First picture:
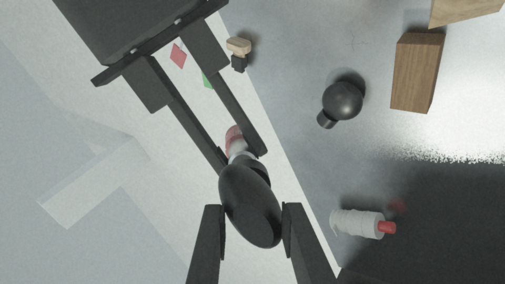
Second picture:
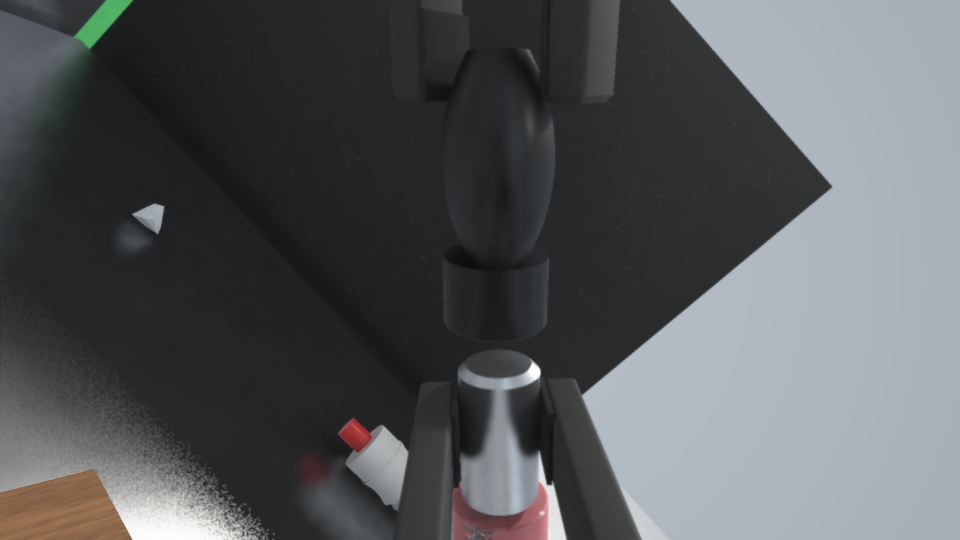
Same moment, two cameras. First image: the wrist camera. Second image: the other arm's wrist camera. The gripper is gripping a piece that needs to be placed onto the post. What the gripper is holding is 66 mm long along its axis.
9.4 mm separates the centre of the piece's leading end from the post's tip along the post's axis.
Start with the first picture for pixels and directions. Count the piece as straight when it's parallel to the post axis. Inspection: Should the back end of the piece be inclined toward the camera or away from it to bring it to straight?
The back end should be inclined 2° away from the camera.

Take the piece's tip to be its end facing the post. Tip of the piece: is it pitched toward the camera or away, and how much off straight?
Away, 2°

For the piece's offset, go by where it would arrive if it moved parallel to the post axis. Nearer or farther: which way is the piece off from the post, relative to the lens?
Farther

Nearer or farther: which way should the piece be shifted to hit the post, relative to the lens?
Nearer
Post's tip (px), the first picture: (243, 165)
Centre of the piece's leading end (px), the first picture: (249, 177)
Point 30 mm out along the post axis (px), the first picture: (245, 182)
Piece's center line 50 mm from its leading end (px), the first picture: (252, 210)
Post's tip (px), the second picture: (498, 363)
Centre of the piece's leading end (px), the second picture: (495, 320)
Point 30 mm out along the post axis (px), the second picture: (497, 250)
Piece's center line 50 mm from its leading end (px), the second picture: (496, 125)
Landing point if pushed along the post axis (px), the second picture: (495, 353)
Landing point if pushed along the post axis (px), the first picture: (248, 172)

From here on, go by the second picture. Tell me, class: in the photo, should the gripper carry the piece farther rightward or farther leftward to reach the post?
It should carry it farther rightward.
